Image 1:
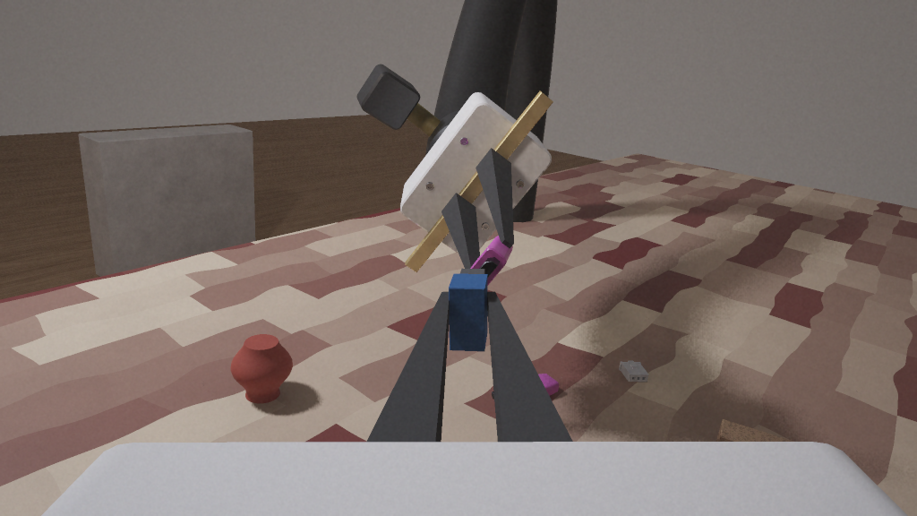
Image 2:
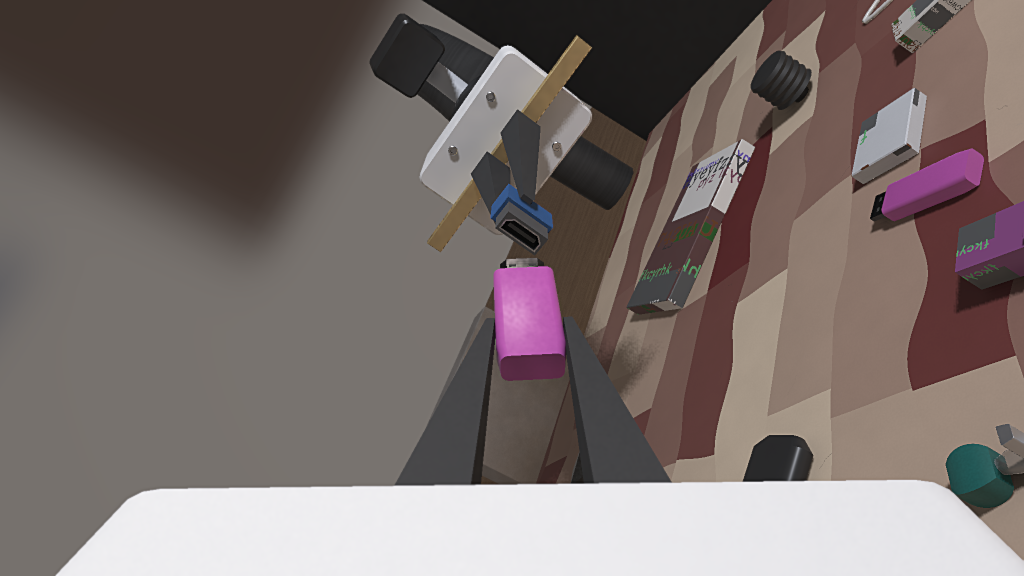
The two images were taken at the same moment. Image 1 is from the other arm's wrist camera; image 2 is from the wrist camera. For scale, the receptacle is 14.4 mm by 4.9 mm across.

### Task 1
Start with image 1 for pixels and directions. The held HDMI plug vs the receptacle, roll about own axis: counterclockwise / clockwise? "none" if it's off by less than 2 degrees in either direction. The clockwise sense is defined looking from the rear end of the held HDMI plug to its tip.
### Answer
Counterclockwise
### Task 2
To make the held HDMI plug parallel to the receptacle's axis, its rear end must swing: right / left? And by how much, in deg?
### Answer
Left, 4 degrees
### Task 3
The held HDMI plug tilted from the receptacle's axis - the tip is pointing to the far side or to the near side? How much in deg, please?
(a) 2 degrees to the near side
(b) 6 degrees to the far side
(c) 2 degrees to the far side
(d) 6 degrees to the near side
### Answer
d
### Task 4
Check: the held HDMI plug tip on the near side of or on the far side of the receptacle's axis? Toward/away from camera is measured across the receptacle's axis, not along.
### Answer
Far side
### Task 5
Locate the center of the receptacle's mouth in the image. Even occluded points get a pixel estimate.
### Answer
[473, 293]
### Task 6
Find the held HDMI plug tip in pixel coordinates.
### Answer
[481, 276]
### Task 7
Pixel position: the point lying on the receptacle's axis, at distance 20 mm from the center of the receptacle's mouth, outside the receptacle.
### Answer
[477, 274]
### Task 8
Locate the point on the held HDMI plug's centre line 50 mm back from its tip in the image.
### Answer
[495, 253]
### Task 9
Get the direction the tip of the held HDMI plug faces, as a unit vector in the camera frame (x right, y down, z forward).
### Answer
[-0.16, 0.17, -0.97]
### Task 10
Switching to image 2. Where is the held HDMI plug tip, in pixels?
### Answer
[521, 264]
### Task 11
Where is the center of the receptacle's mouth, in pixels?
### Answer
[521, 233]
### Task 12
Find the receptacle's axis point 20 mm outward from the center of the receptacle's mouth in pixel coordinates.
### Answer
[521, 257]
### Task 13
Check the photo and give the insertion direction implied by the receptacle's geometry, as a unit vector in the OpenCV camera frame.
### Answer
[0.01, -0.45, 0.89]
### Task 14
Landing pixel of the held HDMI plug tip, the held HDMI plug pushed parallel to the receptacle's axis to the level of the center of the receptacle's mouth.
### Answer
[521, 238]
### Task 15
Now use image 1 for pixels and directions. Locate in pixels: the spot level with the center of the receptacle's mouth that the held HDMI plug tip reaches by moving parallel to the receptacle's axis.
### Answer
[477, 295]
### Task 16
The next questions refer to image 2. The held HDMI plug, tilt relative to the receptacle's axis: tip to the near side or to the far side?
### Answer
Near side
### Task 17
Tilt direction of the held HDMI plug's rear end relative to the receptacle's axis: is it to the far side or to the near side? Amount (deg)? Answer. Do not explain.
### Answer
Far side, 6 degrees
